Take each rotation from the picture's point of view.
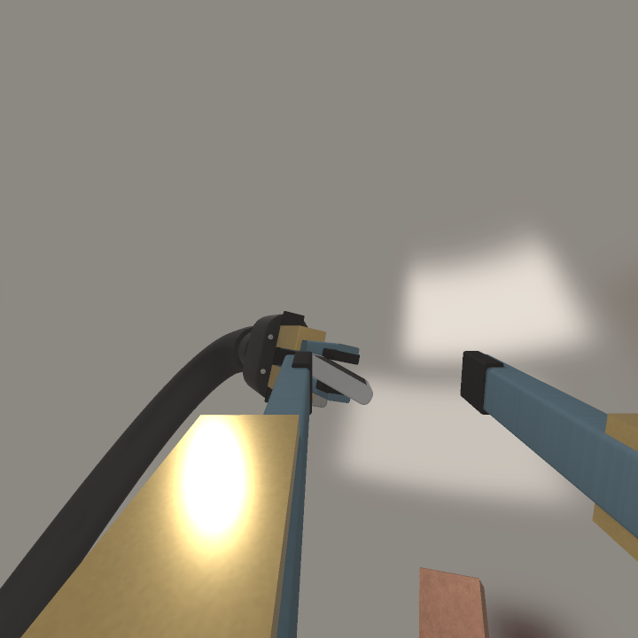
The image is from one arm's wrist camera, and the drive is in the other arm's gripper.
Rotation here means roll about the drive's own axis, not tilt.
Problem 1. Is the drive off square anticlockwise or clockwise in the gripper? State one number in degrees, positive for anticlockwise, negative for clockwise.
-18
